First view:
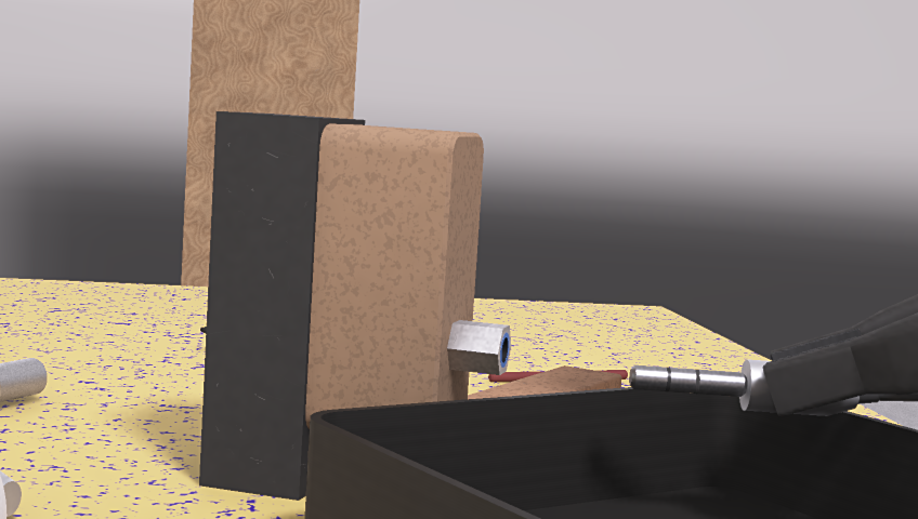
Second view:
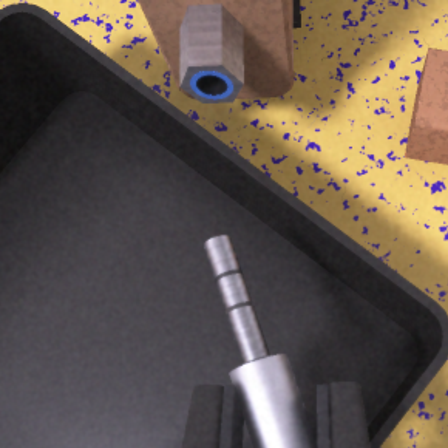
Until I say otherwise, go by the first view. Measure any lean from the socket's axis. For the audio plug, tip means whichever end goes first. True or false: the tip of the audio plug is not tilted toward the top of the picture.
True
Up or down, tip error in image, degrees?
Down 2°
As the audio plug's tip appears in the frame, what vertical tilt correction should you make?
Tip tilted up
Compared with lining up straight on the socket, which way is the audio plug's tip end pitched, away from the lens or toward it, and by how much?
Toward the lens, 18°
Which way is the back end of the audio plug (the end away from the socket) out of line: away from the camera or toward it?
Away from the camera
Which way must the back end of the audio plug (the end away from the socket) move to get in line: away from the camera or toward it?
Toward it
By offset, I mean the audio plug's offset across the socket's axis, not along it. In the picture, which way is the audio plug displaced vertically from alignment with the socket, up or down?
Down
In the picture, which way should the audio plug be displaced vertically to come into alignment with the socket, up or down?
Up
